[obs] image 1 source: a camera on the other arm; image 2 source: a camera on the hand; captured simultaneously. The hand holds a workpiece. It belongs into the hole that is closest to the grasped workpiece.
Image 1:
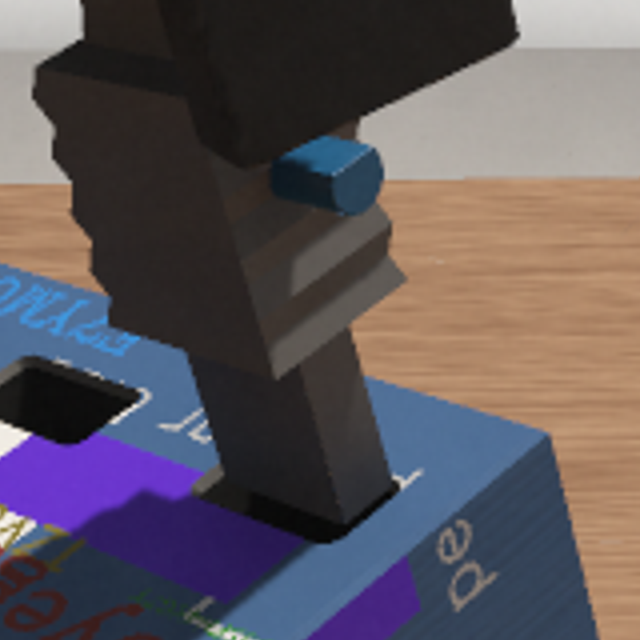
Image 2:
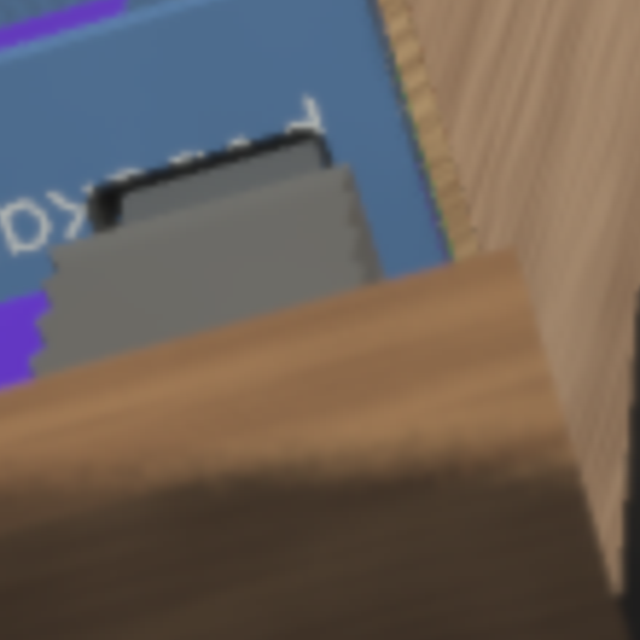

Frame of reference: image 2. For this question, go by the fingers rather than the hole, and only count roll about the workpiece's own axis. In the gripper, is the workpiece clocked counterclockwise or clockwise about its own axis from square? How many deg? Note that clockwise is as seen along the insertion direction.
counterclockwise, 17 degrees

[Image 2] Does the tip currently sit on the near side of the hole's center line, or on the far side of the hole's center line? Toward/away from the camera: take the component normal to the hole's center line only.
near side

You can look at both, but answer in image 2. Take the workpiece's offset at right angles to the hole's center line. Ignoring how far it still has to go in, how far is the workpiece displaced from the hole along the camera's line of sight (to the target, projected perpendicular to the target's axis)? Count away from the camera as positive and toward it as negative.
-1 mm

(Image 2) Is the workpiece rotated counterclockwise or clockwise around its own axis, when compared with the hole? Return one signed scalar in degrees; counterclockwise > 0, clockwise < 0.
0

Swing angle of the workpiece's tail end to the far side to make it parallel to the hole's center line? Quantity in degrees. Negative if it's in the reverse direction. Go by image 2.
0
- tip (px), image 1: x=309, y=485
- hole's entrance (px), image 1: x=293, y=487
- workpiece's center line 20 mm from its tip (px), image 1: x=247, y=277
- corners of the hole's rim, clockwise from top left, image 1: x=194, y=489, x=259, y=439, x=395, y=486, x=329, y=540
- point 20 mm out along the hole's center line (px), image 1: x=230, y=281
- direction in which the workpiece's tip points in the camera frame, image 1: [0.26, 0.85, 0.45]
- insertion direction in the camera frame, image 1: [0.26, 0.85, 0.45]
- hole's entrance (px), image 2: x=218, y=215
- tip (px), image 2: x=231, y=202
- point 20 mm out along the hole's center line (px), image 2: x=218, y=342
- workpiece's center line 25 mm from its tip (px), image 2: x=233, y=364
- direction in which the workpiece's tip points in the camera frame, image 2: [0.00, -0.33, 0.94]
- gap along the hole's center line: 0 mm
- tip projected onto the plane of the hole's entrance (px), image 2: x=231, y=201
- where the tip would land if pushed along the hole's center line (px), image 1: x=309, y=486
